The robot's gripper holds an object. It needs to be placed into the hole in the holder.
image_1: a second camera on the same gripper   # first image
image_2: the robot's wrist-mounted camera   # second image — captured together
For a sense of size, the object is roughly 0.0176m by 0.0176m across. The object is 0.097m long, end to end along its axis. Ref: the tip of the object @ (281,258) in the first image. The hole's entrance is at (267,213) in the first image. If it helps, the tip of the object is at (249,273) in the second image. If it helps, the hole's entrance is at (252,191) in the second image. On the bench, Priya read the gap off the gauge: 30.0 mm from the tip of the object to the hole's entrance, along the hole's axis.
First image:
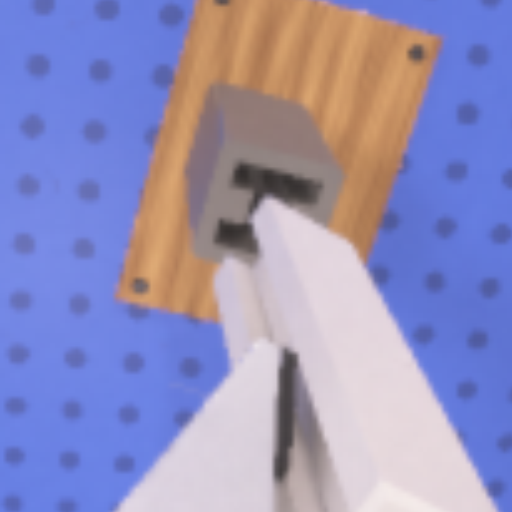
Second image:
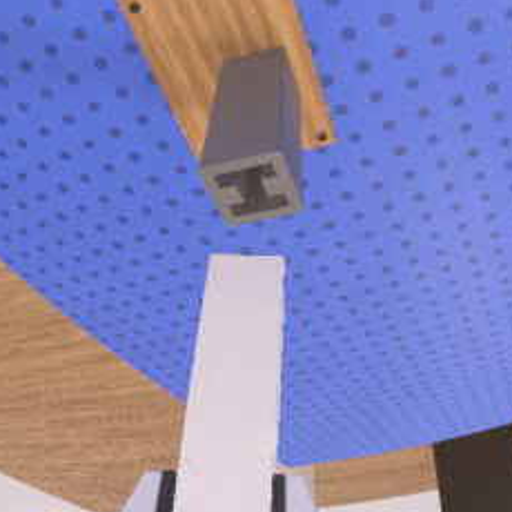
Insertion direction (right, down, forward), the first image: [-0.14, -0.46, 0.88]
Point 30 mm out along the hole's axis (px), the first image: (283,264)

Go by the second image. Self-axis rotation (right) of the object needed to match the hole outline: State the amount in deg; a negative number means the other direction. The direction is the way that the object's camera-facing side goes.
-16

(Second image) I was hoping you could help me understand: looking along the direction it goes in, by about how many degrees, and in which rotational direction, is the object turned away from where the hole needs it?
16° clockwise
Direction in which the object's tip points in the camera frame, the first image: [-0.17, -0.47, 0.87]

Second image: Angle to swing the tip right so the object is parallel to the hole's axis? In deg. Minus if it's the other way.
-2
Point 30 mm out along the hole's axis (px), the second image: (245,272)
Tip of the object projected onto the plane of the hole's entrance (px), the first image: (265,208)
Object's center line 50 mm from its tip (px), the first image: (328,383)
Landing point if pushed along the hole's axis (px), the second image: (255,192)
